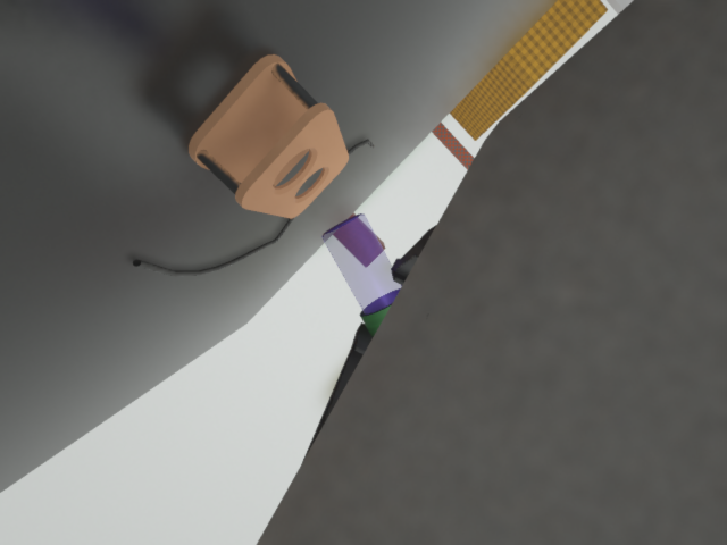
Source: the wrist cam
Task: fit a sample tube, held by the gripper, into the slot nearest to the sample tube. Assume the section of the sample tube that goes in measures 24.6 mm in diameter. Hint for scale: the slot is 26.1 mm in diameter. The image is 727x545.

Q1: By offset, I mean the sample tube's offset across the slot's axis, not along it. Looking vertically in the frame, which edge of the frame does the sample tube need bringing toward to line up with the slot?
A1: The top edge
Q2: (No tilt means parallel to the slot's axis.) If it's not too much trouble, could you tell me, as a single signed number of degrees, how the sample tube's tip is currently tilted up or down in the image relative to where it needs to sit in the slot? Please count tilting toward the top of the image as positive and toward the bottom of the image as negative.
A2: +17°
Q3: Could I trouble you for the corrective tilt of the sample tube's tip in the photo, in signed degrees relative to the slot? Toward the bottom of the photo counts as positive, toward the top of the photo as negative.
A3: +17°
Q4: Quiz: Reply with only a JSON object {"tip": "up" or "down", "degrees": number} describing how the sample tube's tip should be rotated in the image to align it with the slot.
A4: {"tip": "down", "degrees": 17}
